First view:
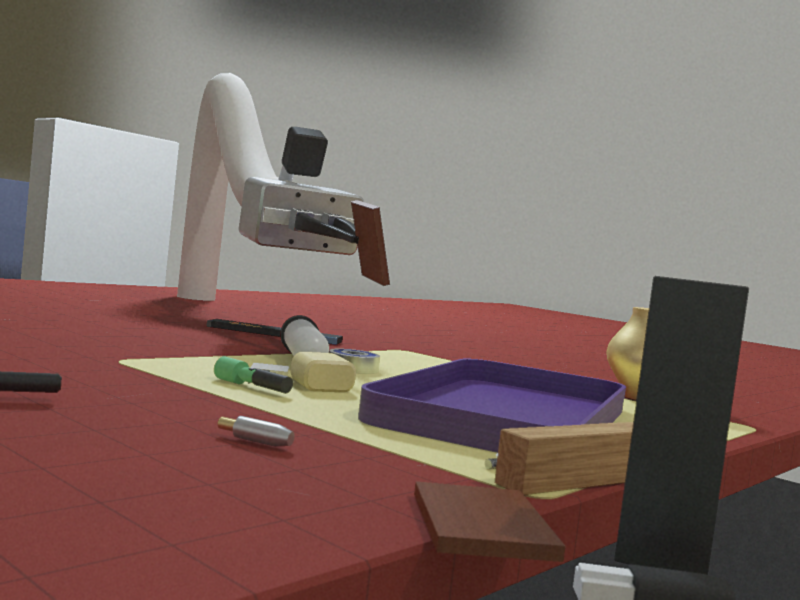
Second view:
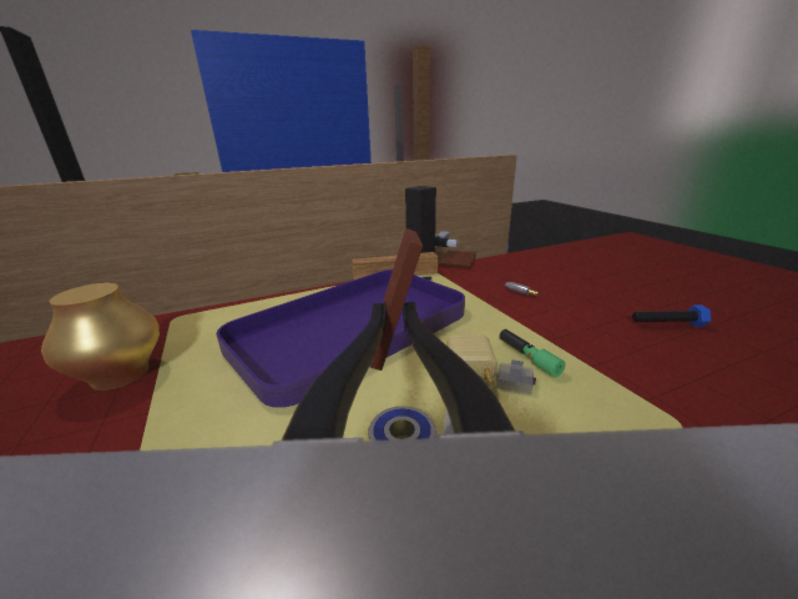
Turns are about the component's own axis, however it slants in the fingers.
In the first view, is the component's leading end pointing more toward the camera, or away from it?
Toward
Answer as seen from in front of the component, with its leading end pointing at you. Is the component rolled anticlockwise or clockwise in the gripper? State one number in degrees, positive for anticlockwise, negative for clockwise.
19
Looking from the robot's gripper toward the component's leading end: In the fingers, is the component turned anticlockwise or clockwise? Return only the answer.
Clockwise
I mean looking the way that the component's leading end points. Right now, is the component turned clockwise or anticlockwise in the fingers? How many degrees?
19 degrees clockwise
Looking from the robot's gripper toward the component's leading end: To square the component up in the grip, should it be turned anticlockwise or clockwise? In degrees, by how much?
19 degrees anticlockwise
